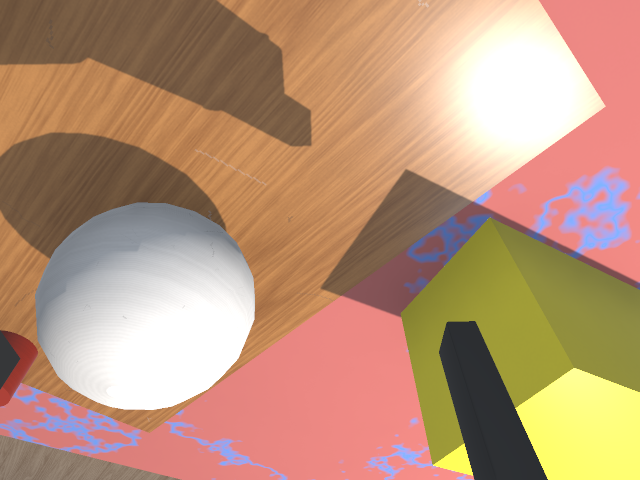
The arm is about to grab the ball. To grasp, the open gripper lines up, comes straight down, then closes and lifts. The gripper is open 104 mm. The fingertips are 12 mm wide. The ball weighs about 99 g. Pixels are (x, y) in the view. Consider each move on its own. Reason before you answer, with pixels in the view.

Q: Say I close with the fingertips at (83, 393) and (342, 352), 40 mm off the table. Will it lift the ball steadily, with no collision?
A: Way in: clear.
The fingers overlap it by 12 mm from their tips.
They only catch its edge, so the first finger pushes it aside.
Answer: No.

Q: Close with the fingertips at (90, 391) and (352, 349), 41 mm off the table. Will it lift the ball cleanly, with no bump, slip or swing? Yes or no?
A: Way in: clear.
The fingers overlap it by 14 mm from their tips.
They only catch its edge, so the first finger pushes it aside.
Answer: No
